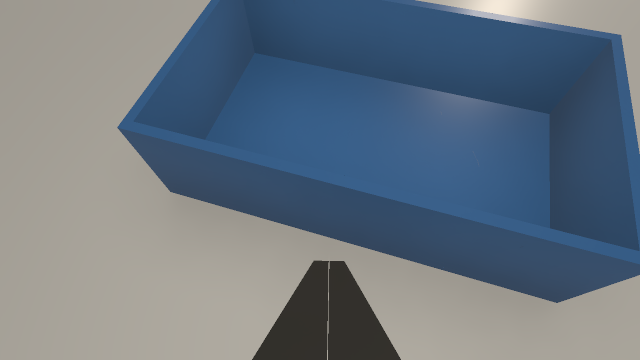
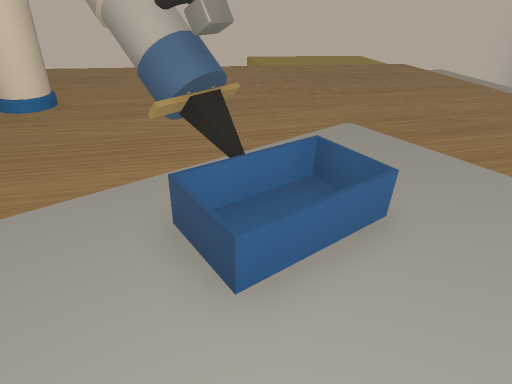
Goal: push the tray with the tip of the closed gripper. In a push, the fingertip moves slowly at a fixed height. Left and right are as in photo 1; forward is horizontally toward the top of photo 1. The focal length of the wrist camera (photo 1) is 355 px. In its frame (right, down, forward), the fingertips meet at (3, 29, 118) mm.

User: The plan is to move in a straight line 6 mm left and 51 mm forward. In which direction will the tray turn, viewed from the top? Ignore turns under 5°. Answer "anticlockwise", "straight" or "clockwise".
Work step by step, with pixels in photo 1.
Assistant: The push goes from (328, 268) to (311, 142).
In photo 1, it goes mostly up.
The center of mass is at (376, 129). Projected to the push's height, it's at (380, 110).
The push's line passes left of the center of mass.
Pushing up, left of the center of mass, turns it clockwise.
Answer: clockwise

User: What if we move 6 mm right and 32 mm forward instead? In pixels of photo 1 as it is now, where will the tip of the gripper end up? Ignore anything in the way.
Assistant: (344, 184)

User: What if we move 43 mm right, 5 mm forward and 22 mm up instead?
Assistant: (479, 230)

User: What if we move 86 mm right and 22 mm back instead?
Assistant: (619, 340)

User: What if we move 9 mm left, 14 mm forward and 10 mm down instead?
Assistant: (303, 239)
